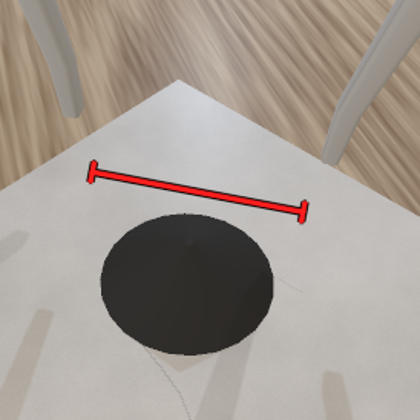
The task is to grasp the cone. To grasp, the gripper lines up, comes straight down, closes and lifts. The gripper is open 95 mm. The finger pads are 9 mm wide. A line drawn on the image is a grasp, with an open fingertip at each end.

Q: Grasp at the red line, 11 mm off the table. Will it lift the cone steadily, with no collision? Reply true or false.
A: false
